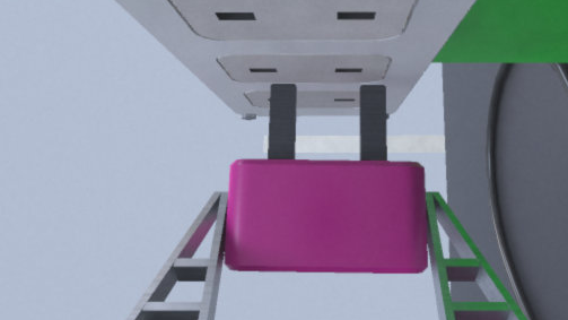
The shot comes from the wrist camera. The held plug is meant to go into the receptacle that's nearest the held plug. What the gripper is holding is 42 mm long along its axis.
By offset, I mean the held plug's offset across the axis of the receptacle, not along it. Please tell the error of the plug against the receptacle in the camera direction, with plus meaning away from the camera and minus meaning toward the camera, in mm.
-4 mm
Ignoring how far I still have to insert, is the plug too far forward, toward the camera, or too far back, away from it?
It's too far forward.
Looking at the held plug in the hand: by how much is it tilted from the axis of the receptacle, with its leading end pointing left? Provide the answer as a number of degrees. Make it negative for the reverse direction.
-0.8
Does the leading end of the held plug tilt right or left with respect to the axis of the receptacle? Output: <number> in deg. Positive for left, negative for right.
-0.8
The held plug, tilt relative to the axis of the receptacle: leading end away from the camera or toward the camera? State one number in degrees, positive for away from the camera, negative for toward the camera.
+0.8
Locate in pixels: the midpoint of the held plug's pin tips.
(328, 85)
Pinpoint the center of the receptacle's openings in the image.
(305, 70)
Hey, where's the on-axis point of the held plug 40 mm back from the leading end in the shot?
(326, 257)
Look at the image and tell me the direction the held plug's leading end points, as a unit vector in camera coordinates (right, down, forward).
[0.01, -0.96, 0.30]
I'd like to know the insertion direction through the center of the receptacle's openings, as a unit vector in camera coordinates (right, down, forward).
[0.00, -0.96, 0.28]
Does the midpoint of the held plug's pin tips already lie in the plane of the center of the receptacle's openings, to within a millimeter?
No
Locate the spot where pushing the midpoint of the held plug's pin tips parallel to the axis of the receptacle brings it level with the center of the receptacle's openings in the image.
(328, 66)
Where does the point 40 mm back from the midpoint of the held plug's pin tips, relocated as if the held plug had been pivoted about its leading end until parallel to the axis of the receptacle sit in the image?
(328, 257)
